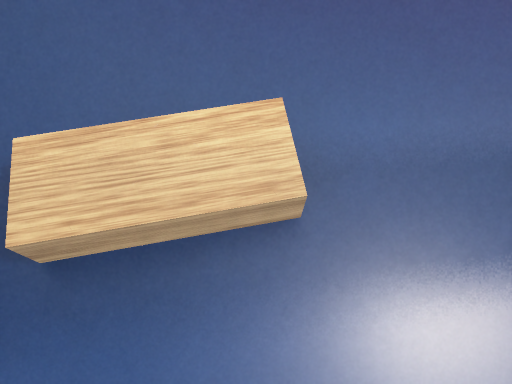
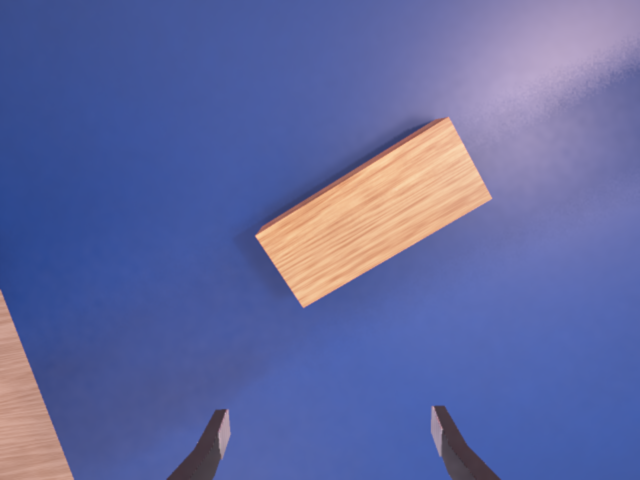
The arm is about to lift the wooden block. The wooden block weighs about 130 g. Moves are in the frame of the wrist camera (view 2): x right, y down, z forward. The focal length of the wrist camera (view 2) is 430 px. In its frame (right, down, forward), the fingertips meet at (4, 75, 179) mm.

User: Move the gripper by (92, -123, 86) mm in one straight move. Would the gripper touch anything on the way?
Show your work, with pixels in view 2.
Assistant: Path of the gripper's tip: (329, 420) to (476, 161)
Height above the table: 127 mm to 13 mm
After 153 mm, a finger hits the wooden block at (390, 198).
Answer: Yes
